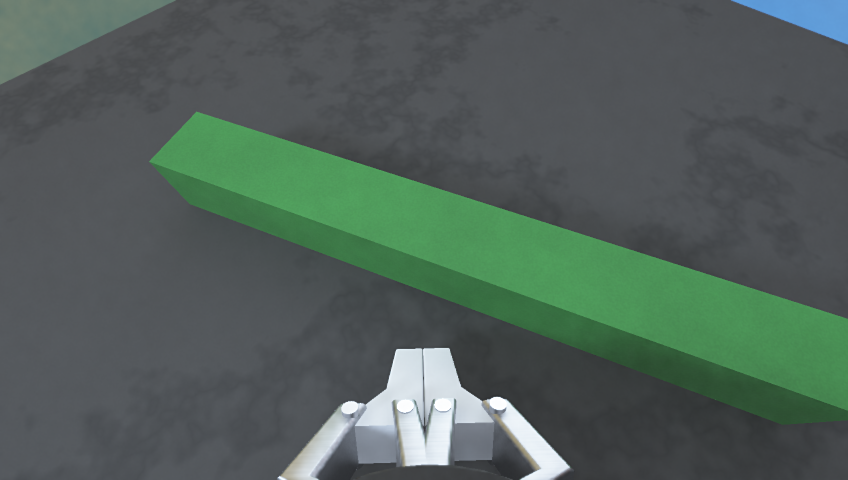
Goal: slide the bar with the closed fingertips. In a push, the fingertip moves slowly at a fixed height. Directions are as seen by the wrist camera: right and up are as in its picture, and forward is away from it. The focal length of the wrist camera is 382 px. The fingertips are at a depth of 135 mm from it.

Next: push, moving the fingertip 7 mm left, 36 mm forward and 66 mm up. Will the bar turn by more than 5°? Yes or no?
Yes

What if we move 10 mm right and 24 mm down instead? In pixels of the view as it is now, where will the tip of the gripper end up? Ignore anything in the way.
(451, 433)
